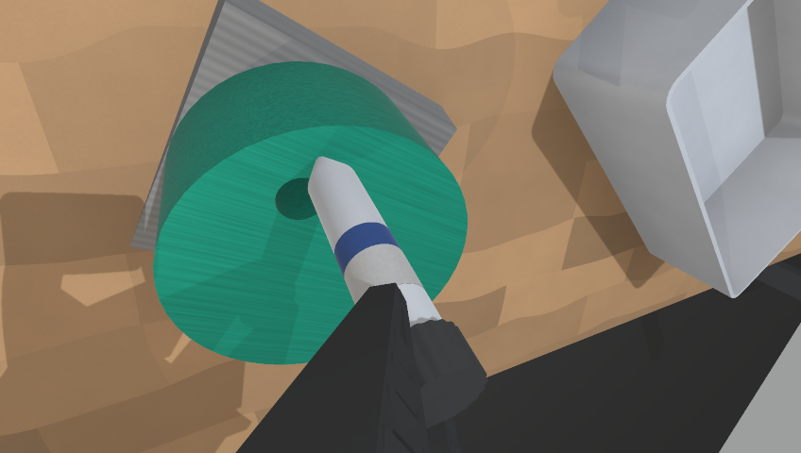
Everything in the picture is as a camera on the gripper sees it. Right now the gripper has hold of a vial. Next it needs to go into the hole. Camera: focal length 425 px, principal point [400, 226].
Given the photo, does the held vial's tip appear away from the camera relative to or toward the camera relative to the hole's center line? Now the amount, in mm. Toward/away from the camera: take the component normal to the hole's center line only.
Toward, 10 mm
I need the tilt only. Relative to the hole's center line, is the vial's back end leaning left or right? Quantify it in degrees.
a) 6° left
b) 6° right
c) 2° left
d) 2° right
d
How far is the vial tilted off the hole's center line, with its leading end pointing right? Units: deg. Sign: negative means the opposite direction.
-2
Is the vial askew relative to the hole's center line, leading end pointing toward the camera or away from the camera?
Toward
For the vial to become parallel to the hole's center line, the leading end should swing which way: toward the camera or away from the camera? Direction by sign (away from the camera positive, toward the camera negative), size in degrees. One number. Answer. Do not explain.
+2
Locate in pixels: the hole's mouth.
[301, 199]
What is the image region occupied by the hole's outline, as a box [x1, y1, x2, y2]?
[275, 177, 326, 219]
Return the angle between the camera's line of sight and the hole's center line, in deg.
35°
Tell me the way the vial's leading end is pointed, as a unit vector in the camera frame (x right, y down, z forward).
[-0.38, -0.61, 0.69]
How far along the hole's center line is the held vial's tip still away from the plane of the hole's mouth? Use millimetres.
2 mm
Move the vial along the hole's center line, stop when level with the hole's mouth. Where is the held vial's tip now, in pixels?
[320, 158]
